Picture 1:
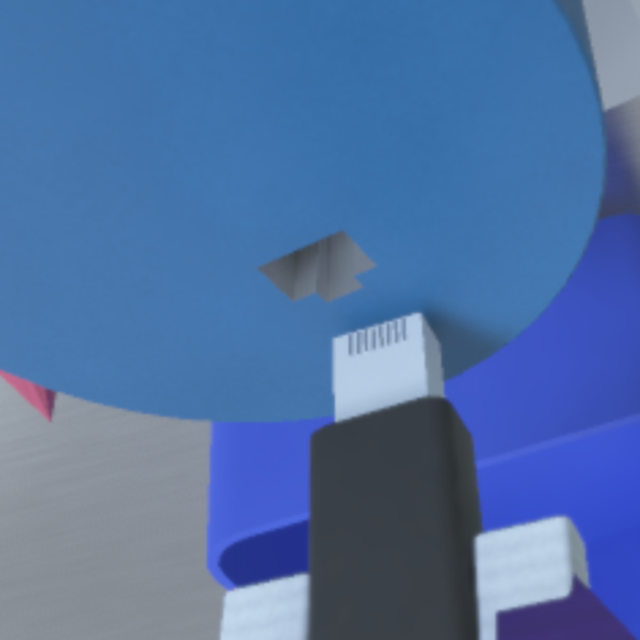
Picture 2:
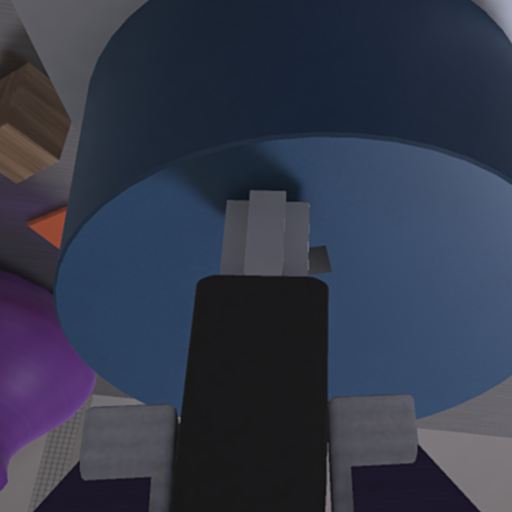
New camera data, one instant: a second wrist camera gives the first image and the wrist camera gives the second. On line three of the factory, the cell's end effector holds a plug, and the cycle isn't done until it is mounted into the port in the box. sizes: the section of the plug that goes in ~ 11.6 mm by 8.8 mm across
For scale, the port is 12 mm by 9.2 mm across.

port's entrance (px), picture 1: (317, 267)
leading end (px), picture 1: (387, 339)
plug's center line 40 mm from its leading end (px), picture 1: (403, 630)
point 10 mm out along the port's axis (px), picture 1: (313, 330)
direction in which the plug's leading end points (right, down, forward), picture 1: [-0.16, -0.77, 0.62]
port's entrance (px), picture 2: (291, 263)
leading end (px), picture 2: (269, 215)
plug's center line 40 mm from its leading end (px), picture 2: (252, 472)
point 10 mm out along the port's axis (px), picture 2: (292, 316)
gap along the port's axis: 1.6 mm
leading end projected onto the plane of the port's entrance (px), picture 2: (269, 206)
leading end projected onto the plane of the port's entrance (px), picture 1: (387, 330)
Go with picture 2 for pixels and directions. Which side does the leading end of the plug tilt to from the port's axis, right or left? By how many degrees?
right, 2.5°
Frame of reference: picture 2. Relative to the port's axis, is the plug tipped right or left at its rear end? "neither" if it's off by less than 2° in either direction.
left
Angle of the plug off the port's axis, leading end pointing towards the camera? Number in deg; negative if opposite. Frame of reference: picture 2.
-0.4
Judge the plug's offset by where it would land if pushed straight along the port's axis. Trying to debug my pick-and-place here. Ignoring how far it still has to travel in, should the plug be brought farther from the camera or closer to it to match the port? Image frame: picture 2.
Farther
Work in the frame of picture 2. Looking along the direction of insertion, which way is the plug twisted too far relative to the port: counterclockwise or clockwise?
clockwise
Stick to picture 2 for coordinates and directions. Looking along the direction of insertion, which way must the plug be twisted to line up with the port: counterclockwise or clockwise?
counterclockwise
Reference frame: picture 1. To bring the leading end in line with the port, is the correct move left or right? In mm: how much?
left, 8.6 mm
